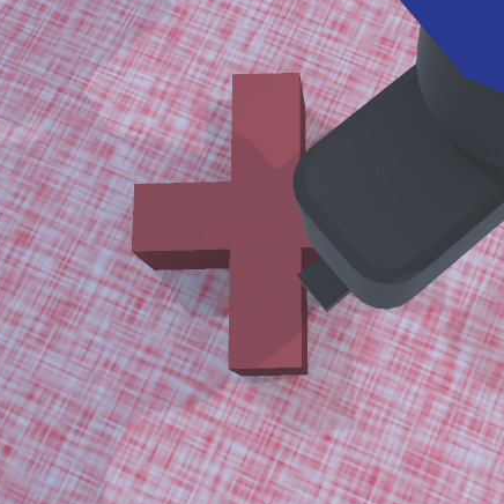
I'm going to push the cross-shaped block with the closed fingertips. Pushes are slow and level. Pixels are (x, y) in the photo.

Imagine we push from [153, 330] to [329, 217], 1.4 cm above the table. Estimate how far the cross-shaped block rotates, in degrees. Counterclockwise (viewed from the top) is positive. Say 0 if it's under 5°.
38
